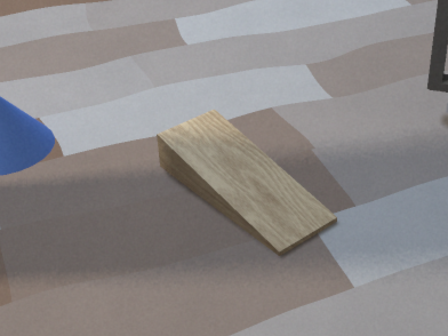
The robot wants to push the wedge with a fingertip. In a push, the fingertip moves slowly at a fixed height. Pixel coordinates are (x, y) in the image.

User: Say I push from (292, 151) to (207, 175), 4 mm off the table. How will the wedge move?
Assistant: It slides, and turns counterclockwise by about 30° (seen from above).
